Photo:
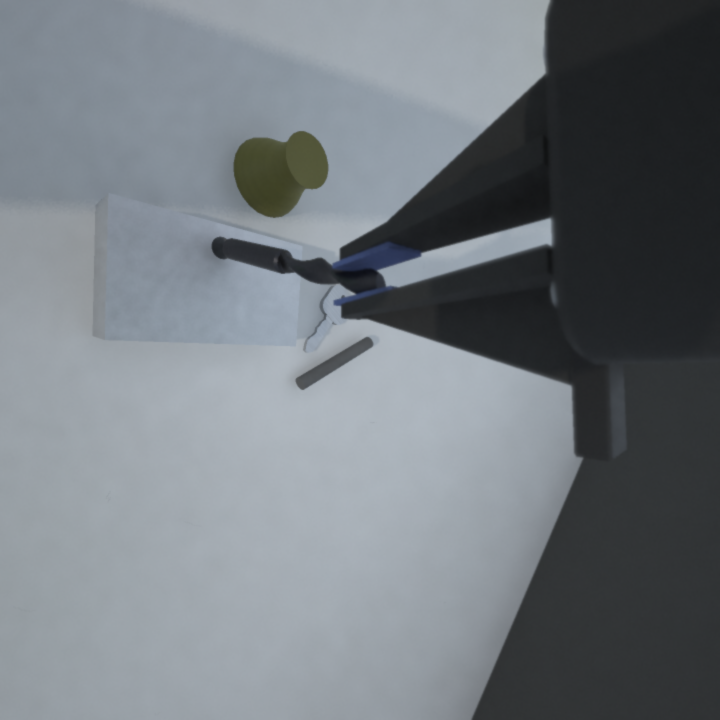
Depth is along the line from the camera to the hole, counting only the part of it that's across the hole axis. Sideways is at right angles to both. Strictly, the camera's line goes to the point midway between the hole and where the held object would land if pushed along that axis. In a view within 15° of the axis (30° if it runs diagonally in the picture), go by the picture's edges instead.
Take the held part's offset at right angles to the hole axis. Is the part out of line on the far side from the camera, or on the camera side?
On the far side from the camera, 1.4 mm.

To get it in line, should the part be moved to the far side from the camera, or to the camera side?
To the camera side, 1.4 mm.

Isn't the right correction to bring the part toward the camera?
Yes

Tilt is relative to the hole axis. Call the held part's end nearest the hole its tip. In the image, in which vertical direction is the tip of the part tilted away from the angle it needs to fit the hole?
Up

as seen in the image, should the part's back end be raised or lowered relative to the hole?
it should be raised.

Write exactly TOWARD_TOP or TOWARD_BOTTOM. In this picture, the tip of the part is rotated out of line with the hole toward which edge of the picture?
TOWARD_TOP

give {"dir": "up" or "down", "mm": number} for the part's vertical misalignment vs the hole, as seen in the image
{"dir": "down", "mm": 1.1}
